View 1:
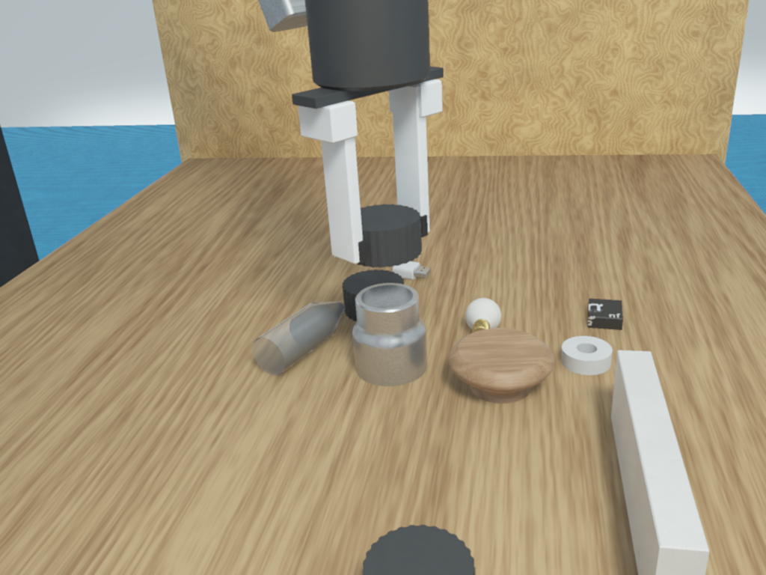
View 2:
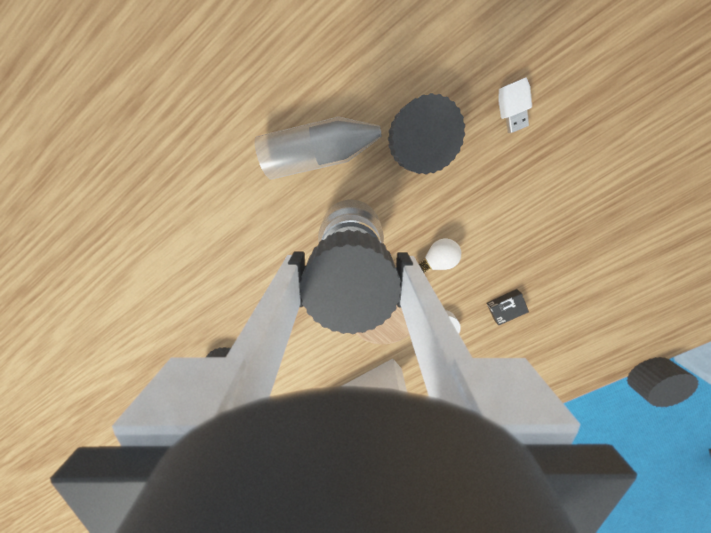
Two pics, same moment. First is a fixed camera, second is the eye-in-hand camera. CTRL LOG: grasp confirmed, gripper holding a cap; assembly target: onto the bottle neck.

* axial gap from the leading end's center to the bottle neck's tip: 31.4 mm
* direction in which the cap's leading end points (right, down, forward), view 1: [0.06, 0.90, 0.43]
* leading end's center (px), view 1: (384, 252)
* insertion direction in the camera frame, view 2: [-0.01, -0.41, 0.91]
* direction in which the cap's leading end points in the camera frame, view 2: [-0.01, -0.40, 0.91]
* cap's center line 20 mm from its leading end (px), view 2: (350, 289)
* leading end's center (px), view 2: (350, 271)
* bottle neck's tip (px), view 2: (350, 251)
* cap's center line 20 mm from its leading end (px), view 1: (382, 222)
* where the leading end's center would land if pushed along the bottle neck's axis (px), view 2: (350, 251)

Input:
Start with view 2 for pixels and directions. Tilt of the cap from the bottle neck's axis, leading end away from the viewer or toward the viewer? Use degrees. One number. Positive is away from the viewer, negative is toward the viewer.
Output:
0
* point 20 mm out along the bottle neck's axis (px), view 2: (350, 263)
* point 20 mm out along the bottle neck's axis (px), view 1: (385, 268)
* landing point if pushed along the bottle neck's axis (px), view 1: (386, 296)
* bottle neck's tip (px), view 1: (387, 296)
